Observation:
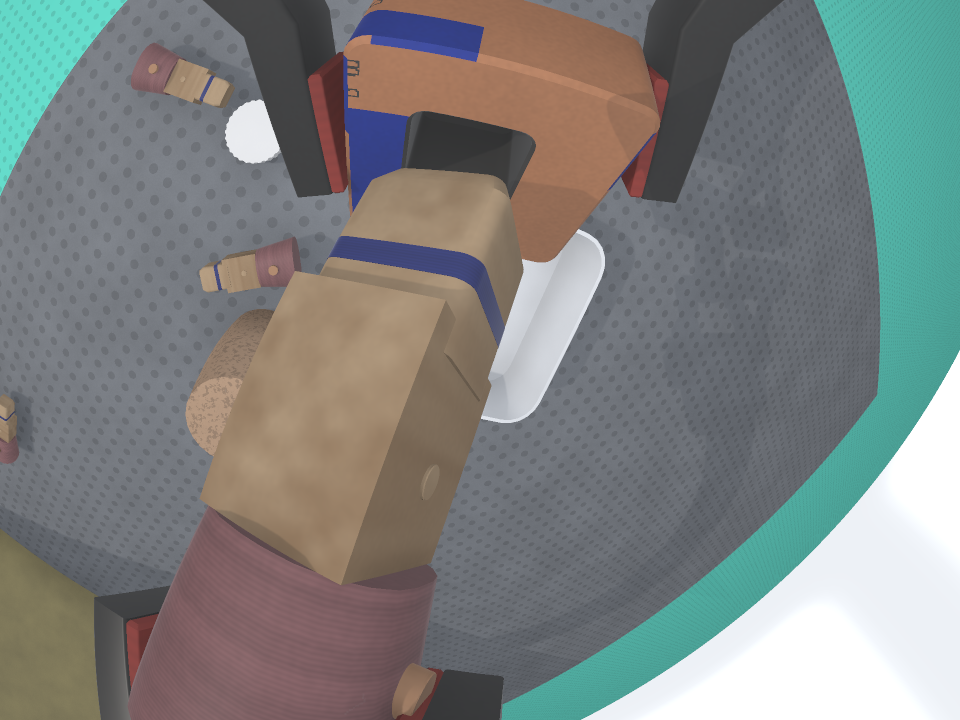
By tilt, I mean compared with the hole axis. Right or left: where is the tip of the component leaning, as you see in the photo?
right

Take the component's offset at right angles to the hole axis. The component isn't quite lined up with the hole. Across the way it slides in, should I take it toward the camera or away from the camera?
away

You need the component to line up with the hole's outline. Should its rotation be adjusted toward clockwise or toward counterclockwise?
It should be adjusted toward clockwise.

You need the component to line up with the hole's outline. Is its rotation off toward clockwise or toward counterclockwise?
It's off toward counterclockwise.

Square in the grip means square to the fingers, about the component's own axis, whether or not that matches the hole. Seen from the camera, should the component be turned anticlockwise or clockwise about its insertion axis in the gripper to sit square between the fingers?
Clockwise
